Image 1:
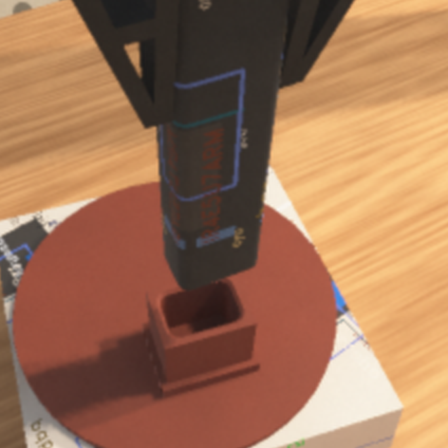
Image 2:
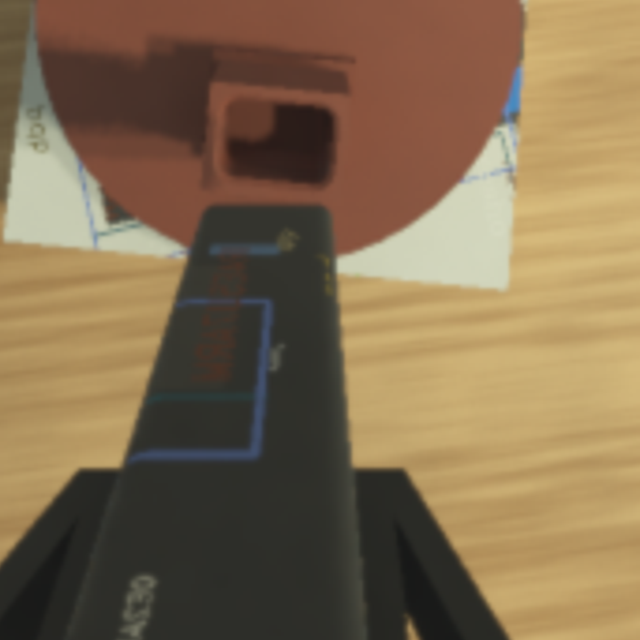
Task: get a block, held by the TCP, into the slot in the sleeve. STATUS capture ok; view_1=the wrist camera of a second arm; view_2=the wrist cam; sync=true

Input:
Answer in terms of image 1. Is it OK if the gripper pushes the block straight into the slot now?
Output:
No. Turn the block 5 degrees clockwise, as seen from its rear end. Move the block 2.4 mm left and 6.2 mm away from the camera. Then push it straight in.
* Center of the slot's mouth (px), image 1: [200, 306]
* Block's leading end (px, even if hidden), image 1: [210, 259]
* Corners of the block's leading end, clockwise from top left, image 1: [165, 253], [234, 229], [256, 265], [184, 291]
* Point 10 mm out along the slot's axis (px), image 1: [200, 287]
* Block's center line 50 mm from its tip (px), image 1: [214, 100]
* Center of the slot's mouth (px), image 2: [276, 142]
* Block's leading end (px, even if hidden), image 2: [266, 247]
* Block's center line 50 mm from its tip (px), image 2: [243, 456]
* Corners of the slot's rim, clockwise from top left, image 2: [224, 98], [335, 109], [328, 187], [216, 177]
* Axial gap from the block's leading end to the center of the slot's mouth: 31.8 mm
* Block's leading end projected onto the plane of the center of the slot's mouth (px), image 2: [274, 179]
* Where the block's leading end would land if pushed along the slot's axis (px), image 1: [208, 325]

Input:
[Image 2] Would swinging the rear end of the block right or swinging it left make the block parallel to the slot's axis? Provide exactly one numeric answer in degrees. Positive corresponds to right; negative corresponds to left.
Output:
0
